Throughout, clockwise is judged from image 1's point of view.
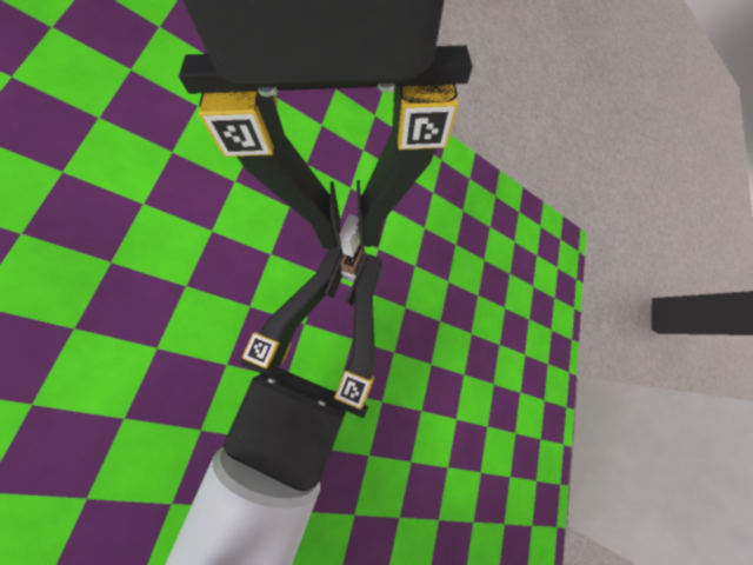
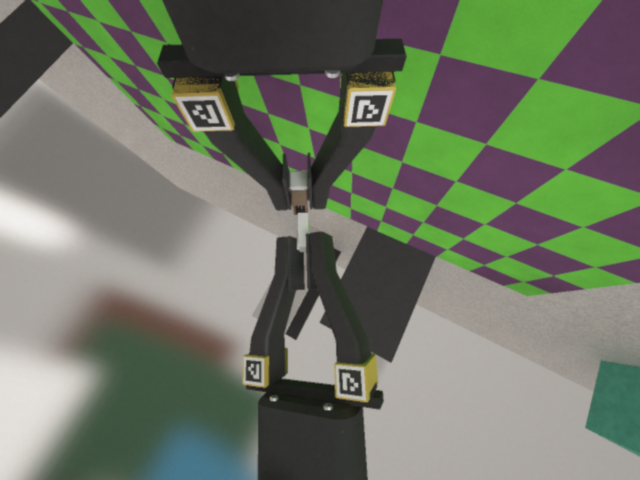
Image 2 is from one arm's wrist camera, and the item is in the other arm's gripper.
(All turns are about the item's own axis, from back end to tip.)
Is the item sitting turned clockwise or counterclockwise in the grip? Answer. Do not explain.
Clockwise
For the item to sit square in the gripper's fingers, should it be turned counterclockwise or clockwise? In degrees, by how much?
Counterclockwise, 24°
